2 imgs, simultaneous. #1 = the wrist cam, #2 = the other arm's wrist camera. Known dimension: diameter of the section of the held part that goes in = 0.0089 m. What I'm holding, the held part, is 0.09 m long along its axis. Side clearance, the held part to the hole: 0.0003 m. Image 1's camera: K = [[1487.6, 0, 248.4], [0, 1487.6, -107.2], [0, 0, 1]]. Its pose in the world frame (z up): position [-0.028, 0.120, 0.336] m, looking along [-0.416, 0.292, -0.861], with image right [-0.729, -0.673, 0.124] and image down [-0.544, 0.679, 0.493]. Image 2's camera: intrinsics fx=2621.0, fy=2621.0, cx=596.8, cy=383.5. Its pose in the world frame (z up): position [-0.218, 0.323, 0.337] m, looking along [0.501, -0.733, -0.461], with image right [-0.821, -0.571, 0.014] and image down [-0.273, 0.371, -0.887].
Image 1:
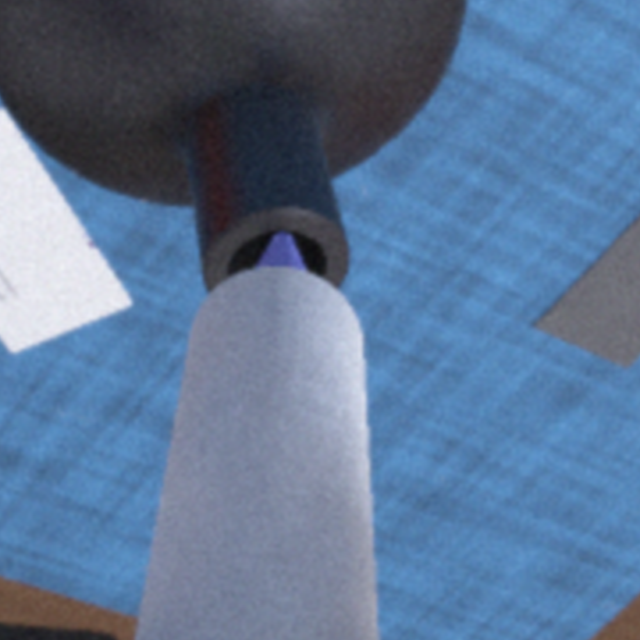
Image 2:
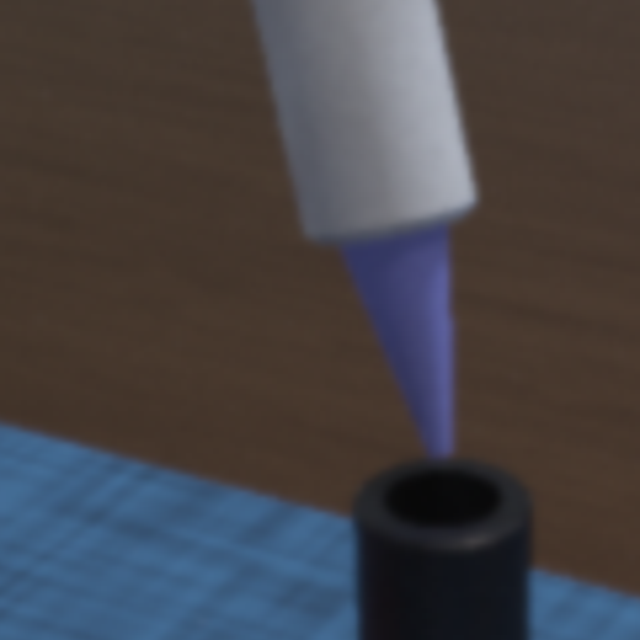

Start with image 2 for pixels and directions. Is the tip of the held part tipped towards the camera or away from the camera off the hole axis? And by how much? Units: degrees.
18° towards
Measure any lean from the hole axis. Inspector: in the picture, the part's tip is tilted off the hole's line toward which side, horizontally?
Right
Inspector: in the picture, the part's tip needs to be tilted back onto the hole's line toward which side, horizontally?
Left
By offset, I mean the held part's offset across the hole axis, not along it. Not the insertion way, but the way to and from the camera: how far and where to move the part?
5 mm closer to the camera
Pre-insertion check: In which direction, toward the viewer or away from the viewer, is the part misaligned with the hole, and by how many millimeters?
Away from the viewer, 5 mm
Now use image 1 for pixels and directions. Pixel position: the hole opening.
(277, 268)
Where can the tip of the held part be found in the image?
(282, 242)
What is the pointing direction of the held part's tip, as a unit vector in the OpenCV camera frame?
[0.05, -0.19, 0.98]
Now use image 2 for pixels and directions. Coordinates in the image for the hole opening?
(442, 498)
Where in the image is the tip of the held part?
(440, 454)
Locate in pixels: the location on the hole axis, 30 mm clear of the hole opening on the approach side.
(437, 144)
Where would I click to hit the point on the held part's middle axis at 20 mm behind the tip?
(388, 210)
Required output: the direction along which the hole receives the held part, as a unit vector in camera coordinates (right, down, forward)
[-0.01, 0.89, 0.46]
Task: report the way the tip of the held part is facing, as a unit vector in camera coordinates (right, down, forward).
[0.20, 0.97, 0.17]
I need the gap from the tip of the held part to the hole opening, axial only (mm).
1
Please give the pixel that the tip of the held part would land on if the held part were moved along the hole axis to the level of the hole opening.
(440, 470)
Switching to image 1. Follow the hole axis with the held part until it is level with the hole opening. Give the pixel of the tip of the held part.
(280, 231)
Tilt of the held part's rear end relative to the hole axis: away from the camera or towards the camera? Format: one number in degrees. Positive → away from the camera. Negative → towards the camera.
-20
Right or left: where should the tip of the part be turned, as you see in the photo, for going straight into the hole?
left
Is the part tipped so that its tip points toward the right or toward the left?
Its tip points toward the right.
